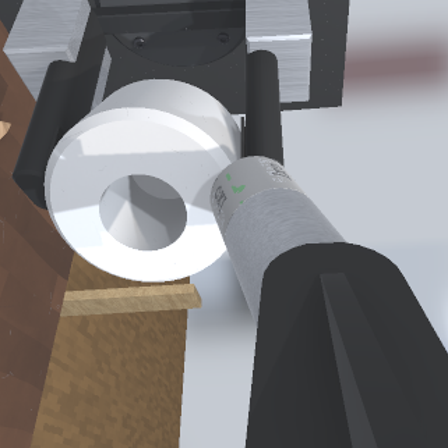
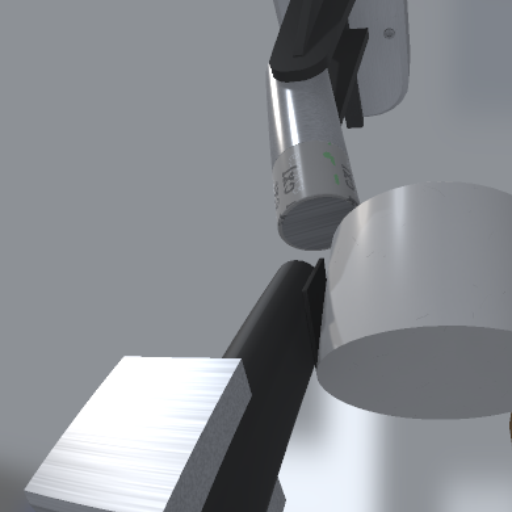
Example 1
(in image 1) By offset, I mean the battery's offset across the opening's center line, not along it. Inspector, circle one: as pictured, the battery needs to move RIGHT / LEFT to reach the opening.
Left
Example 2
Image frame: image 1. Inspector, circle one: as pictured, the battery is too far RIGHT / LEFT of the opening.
Right
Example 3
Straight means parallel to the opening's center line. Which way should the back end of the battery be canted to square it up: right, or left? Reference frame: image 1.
It should be canted left.
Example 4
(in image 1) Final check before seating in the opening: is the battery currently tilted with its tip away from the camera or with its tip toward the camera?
It is tilted with its tip 6.1° away from the camera.
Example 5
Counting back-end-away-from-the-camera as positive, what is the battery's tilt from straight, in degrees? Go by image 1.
-6.1 degrees
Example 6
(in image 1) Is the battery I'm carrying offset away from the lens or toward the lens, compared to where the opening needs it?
It's offset toward the lens.
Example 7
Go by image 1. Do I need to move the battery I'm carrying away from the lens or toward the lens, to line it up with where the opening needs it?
I need to move it away from the lens.
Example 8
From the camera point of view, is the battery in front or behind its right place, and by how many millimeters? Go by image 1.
In front, 16 mm
